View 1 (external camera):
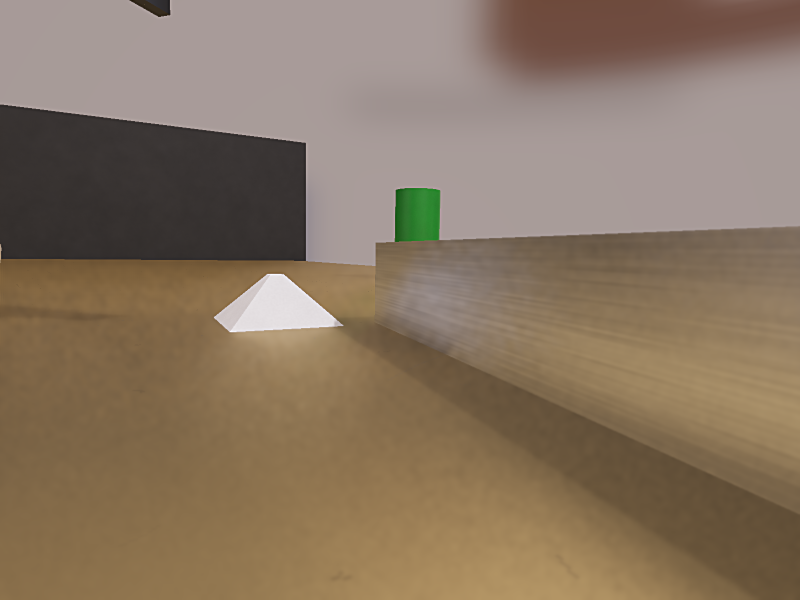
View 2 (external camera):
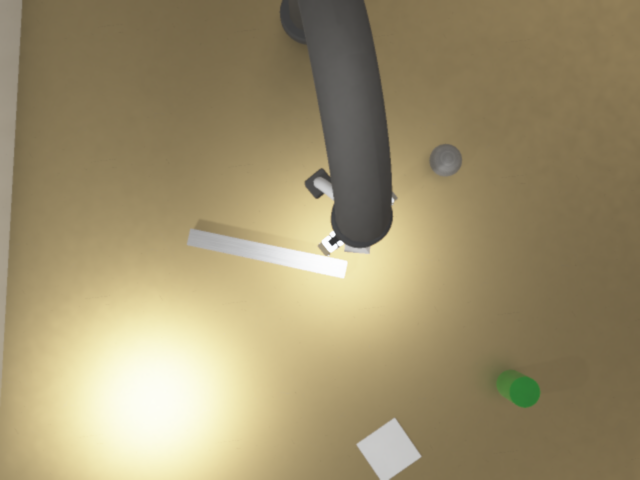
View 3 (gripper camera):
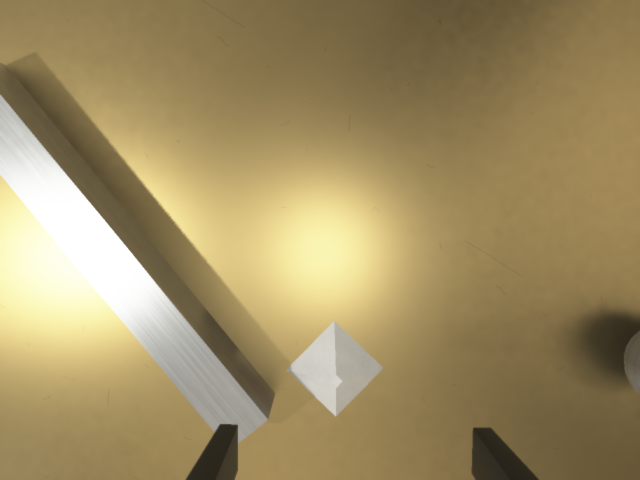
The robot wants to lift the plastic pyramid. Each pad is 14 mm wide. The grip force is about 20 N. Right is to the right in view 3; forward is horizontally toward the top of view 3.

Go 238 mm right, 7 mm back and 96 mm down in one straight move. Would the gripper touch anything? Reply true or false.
true
